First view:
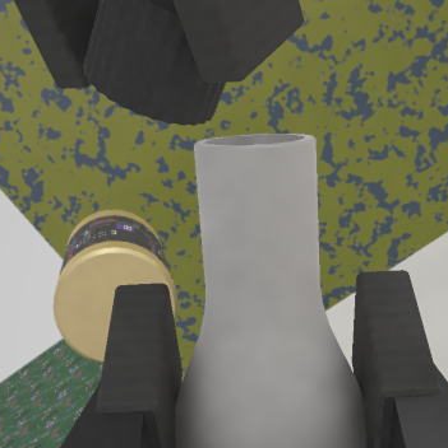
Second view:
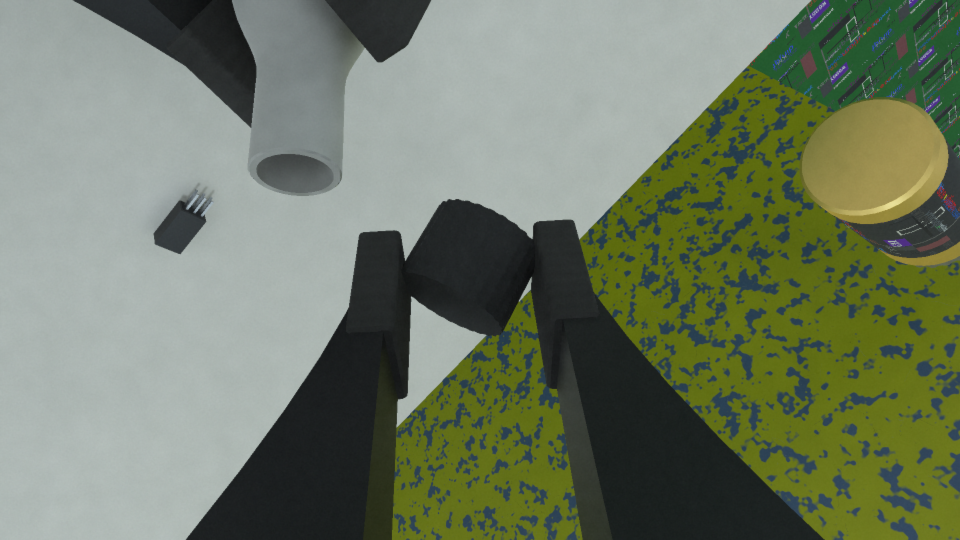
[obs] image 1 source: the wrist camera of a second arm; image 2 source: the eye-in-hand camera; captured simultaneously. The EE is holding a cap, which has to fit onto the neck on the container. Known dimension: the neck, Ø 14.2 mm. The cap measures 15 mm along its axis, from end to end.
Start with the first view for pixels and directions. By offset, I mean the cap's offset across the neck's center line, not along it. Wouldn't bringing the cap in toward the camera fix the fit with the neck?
Yes

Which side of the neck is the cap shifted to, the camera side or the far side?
The far side, 30.7 mm.

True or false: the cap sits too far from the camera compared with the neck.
True

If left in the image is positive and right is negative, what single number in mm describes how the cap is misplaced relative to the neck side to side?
+13.0 mm

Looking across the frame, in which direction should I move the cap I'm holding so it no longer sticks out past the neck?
To the right.

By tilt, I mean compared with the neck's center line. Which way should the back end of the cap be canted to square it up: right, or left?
It should be canted left.

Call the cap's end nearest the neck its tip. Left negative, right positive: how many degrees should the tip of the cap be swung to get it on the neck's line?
23°

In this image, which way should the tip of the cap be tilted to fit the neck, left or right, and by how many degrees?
Right, 23 degrees

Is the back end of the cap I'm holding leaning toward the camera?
Yes.

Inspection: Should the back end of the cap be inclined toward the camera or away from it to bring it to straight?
The back end should be inclined 21° away from the camera.

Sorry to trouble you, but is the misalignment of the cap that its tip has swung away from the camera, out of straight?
Yes
